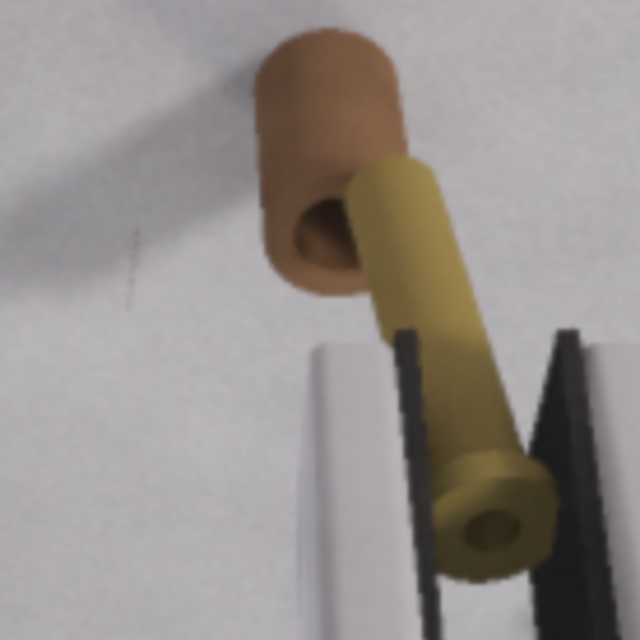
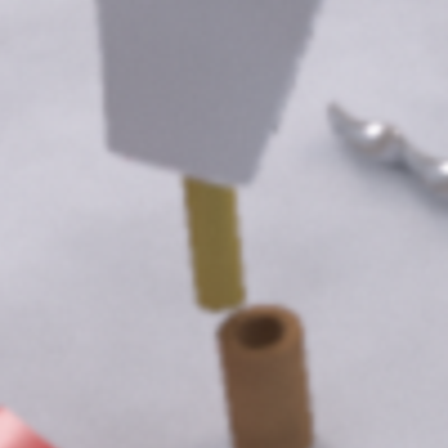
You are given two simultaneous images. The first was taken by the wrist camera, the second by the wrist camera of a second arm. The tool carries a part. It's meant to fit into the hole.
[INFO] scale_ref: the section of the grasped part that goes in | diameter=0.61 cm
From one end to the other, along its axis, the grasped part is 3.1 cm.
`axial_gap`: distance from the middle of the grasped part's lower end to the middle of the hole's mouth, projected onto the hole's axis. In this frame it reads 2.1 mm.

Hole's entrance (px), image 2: (259, 330)
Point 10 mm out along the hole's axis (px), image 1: (351, 335)

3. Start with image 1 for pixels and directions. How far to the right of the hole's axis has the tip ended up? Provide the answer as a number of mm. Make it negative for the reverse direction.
3.6

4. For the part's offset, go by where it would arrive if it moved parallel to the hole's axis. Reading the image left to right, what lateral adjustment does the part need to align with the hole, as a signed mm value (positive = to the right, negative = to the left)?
-3.6 mm
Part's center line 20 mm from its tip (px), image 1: (453, 401)
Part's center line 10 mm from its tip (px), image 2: (213, 225)
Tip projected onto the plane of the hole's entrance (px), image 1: (389, 174)
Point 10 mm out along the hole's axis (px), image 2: (251, 261)
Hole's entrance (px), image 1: (341, 237)
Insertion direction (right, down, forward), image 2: [0.04, 0.85, 0.53]
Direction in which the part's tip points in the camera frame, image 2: [0.03, 0.90, 0.44]
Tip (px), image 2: (220, 299)
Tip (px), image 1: (391, 194)
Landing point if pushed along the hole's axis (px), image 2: (222, 313)

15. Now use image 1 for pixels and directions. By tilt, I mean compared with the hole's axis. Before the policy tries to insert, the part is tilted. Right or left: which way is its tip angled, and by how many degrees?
Left, 5.5 degrees

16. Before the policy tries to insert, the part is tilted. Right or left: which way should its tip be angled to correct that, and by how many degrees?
Right, 5.5 degrees

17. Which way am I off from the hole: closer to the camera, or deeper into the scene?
Closer to the camera.

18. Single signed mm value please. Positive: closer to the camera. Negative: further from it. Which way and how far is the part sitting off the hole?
4.7
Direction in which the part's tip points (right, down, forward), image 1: [-0.08, -0.64, 0.76]
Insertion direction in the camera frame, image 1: [0.02, -0.64, 0.76]
